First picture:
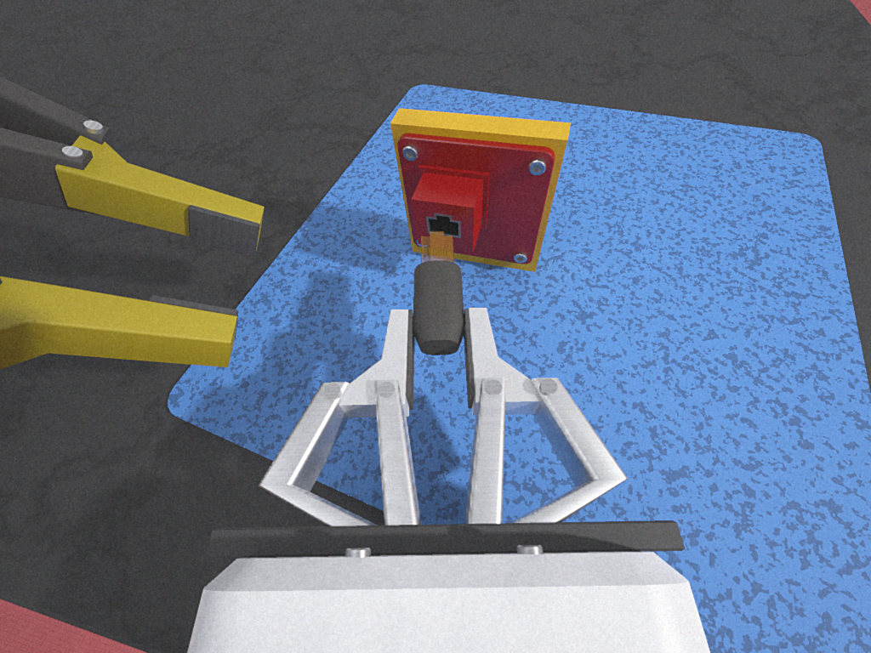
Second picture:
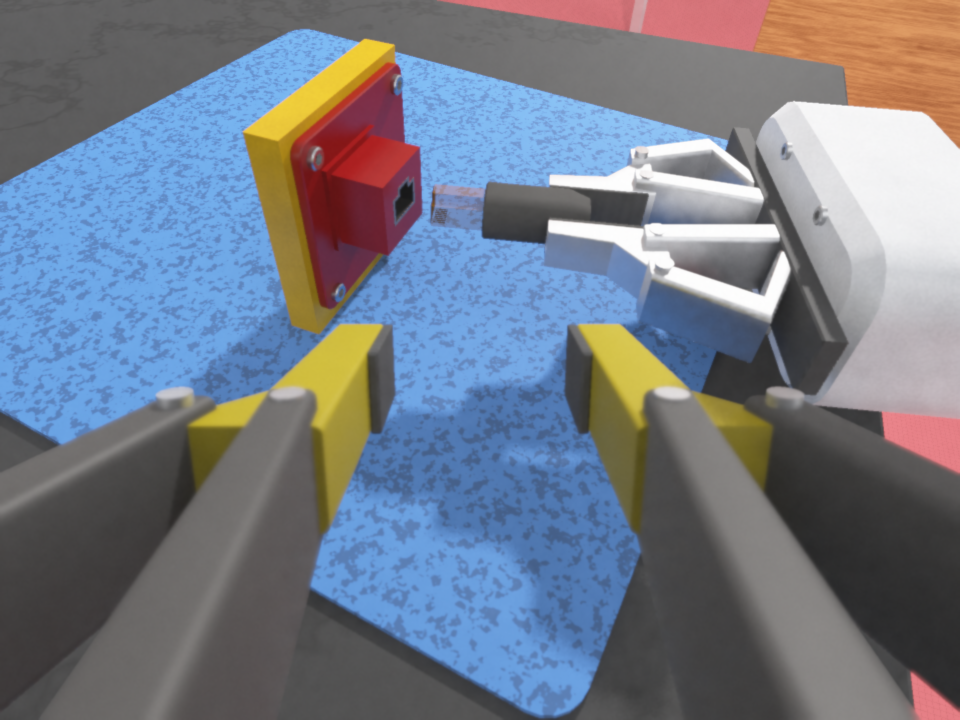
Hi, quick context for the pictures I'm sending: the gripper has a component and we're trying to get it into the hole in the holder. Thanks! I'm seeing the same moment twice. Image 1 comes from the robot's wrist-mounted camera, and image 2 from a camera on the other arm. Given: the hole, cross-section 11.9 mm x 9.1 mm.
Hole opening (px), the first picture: (443, 227)
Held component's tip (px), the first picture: (437, 241)
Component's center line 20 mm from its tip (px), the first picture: (437, 284)
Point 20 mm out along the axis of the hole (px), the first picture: (429, 265)
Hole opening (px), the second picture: (404, 201)
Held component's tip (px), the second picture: (432, 205)
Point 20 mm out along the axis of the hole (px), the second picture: (466, 218)
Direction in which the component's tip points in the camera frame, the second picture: [-1.00, -0.10, 0.02]
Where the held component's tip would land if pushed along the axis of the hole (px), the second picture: (404, 197)
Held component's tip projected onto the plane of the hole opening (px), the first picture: (443, 224)

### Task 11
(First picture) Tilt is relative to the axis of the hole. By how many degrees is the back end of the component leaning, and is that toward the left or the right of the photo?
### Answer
16°, toward the right.

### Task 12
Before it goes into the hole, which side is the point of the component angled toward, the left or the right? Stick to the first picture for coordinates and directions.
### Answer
It's angled toward the left.

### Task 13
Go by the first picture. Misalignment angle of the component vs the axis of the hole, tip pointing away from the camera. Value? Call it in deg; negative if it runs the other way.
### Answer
5

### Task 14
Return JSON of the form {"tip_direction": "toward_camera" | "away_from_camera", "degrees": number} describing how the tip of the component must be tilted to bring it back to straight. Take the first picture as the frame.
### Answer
{"tip_direction": "toward_camera", "degrees": 5}

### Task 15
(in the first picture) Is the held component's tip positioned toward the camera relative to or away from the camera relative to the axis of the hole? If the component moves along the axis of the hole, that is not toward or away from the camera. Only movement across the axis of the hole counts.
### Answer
Toward

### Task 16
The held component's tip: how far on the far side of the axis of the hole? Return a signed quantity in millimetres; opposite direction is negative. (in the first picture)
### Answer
-1
